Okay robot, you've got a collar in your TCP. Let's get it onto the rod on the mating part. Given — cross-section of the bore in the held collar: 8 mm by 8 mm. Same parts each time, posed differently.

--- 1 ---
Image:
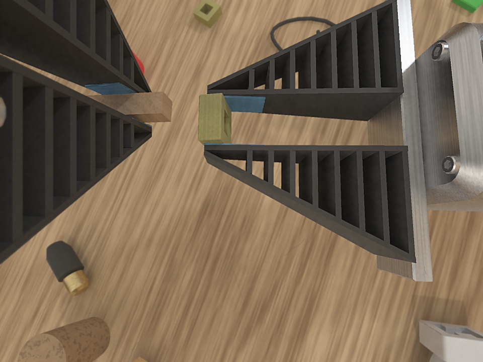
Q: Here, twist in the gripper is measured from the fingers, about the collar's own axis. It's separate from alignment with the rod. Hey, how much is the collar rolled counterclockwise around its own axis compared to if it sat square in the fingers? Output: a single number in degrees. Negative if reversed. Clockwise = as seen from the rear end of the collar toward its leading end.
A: 0
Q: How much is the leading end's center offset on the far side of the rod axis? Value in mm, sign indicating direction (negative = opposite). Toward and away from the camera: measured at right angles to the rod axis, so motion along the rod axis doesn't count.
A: 5.4
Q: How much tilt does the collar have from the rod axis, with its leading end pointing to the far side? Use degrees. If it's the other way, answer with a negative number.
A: 0
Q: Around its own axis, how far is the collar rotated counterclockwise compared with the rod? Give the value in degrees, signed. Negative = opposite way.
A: 0
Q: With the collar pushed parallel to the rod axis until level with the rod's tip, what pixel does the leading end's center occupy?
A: [175, 126]
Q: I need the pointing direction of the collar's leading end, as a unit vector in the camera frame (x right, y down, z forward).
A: [-0.99, 0.02, 0.16]
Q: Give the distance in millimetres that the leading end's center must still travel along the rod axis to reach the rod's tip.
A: 11.4 mm

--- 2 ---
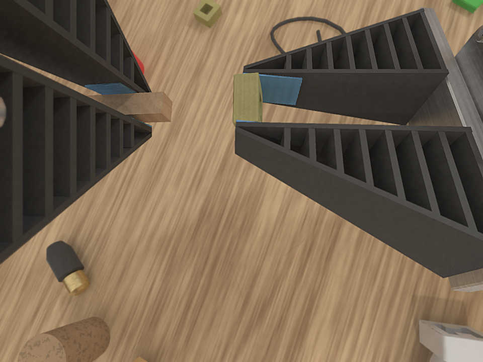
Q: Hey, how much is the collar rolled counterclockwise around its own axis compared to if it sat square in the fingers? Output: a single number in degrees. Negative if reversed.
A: 21
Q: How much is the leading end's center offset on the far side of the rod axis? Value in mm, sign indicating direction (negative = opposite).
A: 2.5
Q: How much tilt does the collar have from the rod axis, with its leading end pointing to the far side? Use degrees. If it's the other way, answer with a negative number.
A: 0
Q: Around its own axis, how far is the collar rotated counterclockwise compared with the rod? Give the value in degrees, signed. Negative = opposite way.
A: 1
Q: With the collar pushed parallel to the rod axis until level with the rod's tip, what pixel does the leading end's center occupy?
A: [170, 110]
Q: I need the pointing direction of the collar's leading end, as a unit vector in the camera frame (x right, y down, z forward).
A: [-0.99, 0.01, 0.16]
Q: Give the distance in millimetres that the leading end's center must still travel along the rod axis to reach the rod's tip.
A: 23.7 mm

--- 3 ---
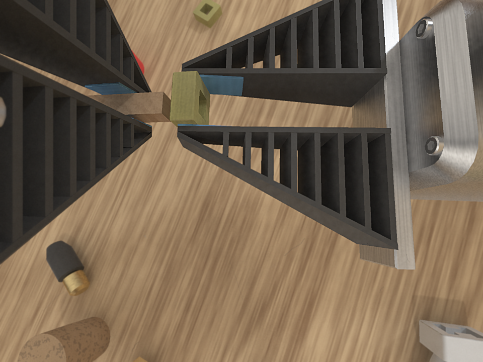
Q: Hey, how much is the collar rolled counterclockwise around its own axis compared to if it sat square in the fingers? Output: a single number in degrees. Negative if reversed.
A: 0
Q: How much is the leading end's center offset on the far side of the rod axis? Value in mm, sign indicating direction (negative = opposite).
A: 0.0
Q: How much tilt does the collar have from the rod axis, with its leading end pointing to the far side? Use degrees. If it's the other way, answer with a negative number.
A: 0
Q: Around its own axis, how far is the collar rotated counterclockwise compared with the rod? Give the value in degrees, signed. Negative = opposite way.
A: 0
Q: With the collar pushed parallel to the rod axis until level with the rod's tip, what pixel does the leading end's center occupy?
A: [167, 107]
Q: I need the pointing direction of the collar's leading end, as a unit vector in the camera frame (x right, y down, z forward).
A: [-0.99, 0.00, 0.16]
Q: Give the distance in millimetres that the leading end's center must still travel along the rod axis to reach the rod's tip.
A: 4.7 mm

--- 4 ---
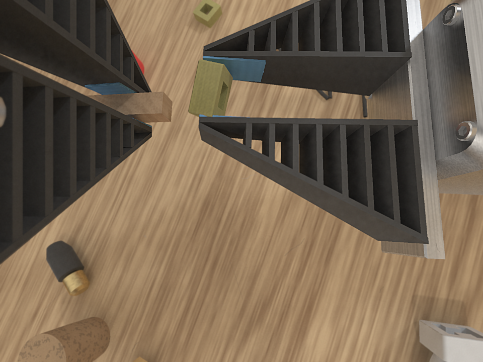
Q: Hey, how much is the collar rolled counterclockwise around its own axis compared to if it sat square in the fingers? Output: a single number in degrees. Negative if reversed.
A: 17
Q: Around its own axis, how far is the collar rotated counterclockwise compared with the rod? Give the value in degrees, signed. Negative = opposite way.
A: 15
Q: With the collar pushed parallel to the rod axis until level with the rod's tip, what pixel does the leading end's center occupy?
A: [166, 93]
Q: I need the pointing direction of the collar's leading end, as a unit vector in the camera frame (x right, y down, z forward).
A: [-0.96, -0.25, 0.12]
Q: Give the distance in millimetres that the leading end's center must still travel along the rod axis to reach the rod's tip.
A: 11.9 mm
